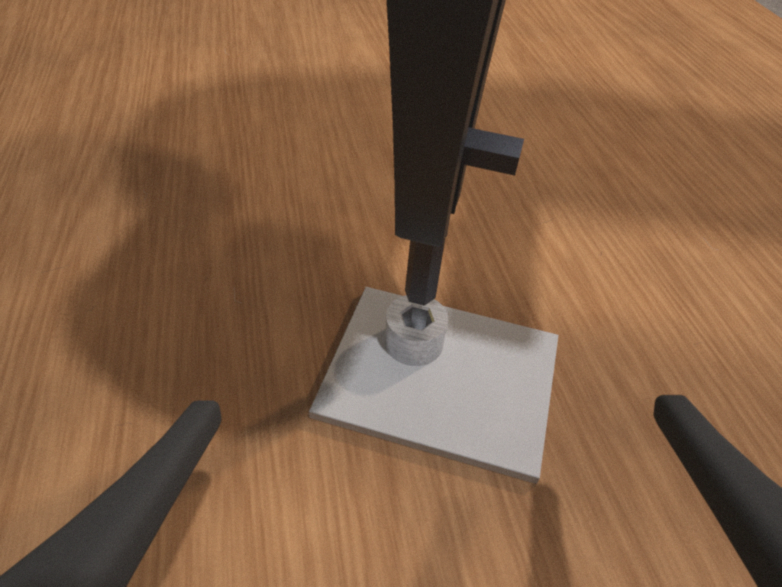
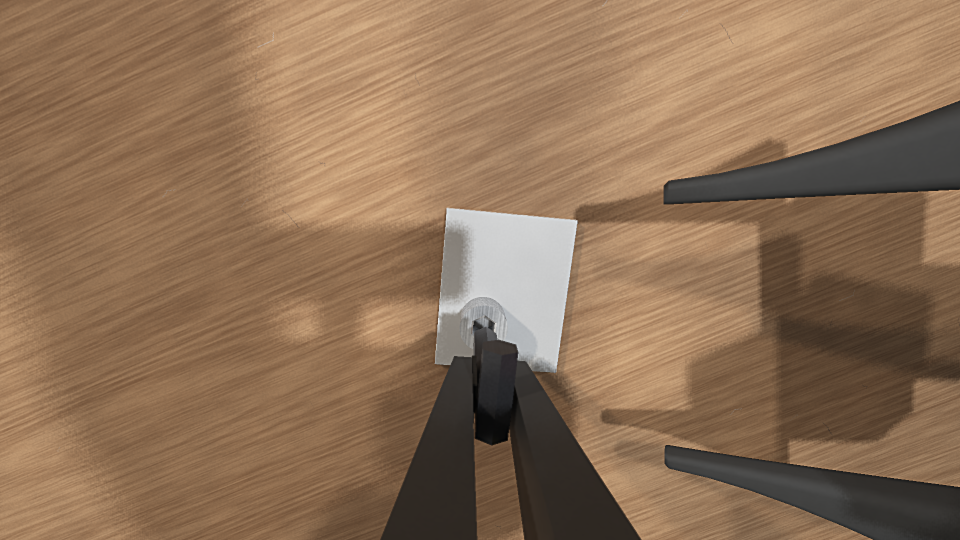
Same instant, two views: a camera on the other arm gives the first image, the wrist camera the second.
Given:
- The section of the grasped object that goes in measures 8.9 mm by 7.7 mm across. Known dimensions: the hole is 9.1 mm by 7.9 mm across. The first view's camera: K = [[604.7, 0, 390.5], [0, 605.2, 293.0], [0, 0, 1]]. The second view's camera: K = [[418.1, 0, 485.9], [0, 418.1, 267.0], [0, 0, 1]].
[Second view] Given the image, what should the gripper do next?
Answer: It's lined up and straight, so push it straight in.
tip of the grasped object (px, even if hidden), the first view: (419, 295)
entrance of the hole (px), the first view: (417, 316)
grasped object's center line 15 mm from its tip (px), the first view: (425, 256)
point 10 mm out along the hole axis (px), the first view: (420, 293)
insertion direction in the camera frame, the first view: [-0.05, 0.68, 0.73]
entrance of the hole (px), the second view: (483, 328)
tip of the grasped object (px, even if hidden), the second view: (484, 338)
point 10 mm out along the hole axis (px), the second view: (484, 339)
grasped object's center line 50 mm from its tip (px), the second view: (492, 418)
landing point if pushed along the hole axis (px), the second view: (483, 328)
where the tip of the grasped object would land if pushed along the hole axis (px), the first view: (417, 317)
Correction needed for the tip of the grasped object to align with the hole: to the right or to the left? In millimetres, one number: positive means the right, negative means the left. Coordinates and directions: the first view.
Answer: 0.0
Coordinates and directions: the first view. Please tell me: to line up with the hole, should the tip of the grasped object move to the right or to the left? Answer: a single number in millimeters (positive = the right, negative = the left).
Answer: 0.0
